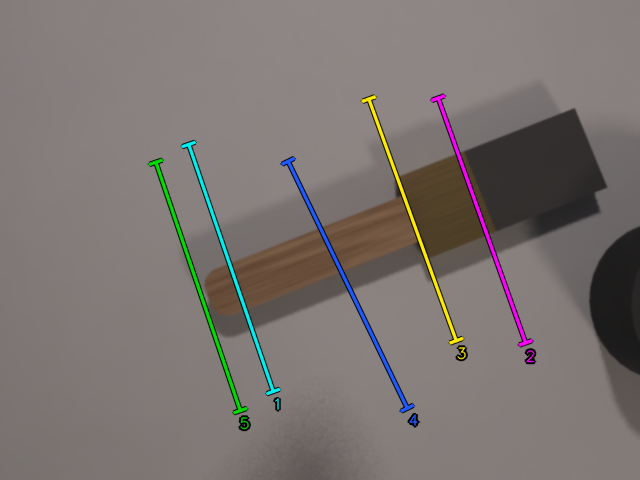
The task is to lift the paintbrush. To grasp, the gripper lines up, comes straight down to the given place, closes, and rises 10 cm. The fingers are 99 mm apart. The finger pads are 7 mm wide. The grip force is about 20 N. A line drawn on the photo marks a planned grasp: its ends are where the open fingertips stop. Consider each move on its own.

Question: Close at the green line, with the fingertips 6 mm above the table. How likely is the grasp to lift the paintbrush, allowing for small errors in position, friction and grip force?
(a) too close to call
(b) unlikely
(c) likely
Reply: b

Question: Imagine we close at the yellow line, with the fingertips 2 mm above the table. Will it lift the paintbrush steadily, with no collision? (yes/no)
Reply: yes

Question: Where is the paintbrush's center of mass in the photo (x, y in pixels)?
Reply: [418, 215]

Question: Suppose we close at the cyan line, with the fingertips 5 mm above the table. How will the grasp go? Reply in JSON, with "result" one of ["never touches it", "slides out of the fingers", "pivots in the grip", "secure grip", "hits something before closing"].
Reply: {"result": "secure grip"}

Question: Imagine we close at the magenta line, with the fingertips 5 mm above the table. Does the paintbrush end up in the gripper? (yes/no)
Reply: yes
